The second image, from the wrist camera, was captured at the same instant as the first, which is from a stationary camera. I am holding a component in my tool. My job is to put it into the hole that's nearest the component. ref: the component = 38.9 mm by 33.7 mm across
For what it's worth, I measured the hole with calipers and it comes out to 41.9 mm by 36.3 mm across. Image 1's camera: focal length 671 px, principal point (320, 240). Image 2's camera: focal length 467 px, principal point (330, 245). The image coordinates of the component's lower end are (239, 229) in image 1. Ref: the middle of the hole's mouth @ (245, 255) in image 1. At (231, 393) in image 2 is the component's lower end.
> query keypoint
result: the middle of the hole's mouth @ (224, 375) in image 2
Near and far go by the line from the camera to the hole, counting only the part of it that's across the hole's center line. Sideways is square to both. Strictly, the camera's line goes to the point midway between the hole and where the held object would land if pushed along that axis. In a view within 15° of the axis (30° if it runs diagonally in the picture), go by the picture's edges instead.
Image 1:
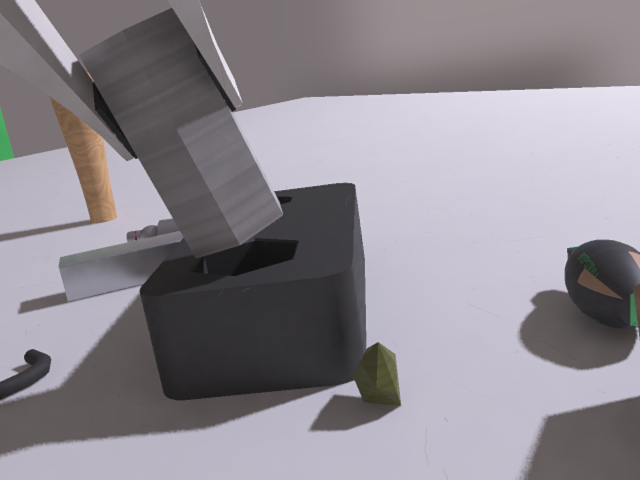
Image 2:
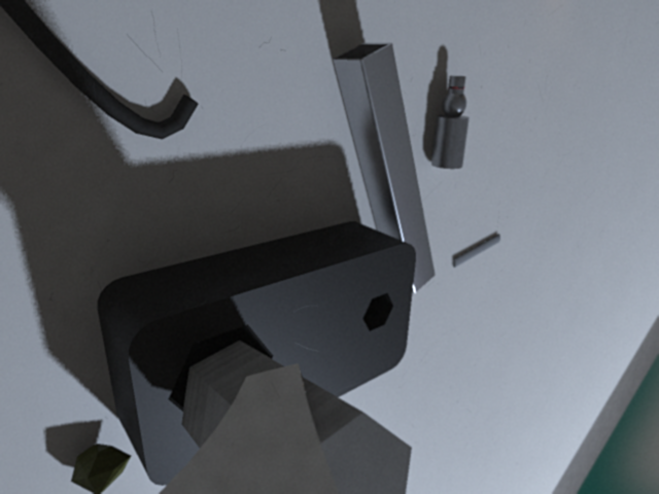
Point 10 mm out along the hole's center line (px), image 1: (240, 229)
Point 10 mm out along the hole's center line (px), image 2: (236, 389)
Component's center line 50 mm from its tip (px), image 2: (298, 451)
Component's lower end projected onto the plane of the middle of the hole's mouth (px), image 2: (218, 378)
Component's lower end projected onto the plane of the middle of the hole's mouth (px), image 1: (244, 257)
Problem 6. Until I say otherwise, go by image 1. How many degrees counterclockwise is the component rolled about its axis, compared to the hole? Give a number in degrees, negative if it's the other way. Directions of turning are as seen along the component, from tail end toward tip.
10
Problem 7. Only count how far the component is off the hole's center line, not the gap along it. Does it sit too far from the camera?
No.
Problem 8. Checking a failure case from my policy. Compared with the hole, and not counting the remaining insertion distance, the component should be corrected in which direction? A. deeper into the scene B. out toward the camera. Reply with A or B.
A
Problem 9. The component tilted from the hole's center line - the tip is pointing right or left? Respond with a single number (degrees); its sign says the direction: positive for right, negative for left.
17
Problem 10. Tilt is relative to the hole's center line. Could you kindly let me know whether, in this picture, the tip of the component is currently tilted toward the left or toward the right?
The tip is tilted toward the right.
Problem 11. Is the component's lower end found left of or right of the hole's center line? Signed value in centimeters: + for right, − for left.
-0.05
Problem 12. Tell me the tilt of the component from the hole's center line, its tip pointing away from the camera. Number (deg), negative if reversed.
1
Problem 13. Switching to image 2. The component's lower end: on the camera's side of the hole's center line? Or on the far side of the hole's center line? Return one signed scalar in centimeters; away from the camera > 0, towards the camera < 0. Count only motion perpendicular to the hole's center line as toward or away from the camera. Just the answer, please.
-0.11
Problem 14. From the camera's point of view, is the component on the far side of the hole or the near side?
The near side
